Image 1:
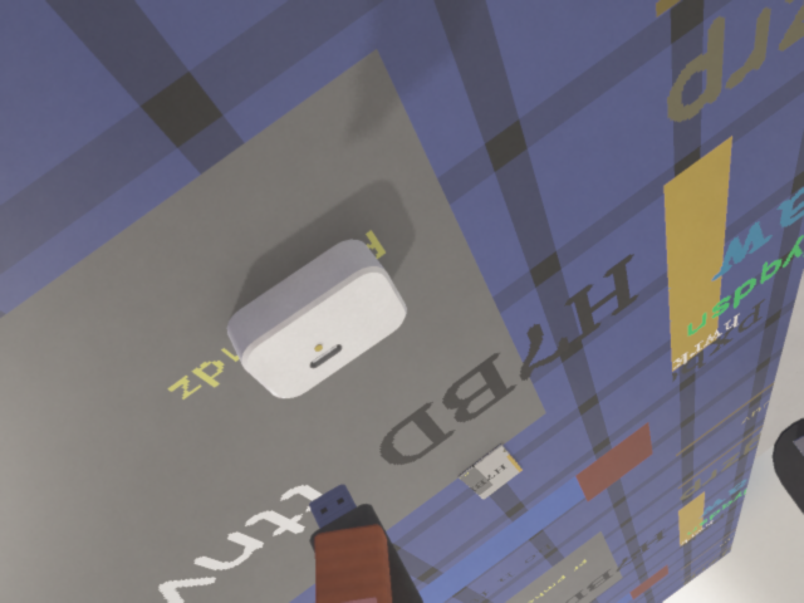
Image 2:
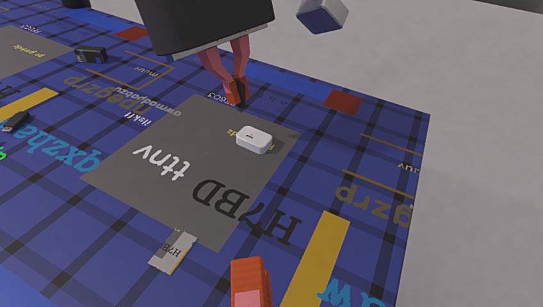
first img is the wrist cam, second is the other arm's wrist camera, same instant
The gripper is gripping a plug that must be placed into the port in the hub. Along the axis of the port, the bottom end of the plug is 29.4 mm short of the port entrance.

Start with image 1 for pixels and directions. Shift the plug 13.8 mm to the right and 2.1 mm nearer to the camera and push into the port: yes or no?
No. Twist the plug 11° anticlockwise, as seen from its rear end. Then make that move, and slide it straight in.
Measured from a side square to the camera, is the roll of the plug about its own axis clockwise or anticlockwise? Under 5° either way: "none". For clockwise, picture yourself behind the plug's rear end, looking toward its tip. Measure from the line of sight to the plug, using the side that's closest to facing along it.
none
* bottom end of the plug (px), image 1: (326, 494)
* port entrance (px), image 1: (326, 356)
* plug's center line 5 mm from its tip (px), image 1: (337, 515)
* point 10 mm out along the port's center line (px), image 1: (344, 387)
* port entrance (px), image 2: (249, 136)
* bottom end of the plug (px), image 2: (239, 110)
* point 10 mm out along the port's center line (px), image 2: (249, 129)
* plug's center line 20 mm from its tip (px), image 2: (239, 94)
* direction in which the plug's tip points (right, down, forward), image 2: [-0.08, 0.72, 0.69]
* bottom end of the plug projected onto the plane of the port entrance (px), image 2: (239, 132)
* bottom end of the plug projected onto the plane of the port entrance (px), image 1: (275, 390)
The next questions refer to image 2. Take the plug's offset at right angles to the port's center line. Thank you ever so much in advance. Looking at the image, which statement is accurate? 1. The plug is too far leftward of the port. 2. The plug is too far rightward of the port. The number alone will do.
1
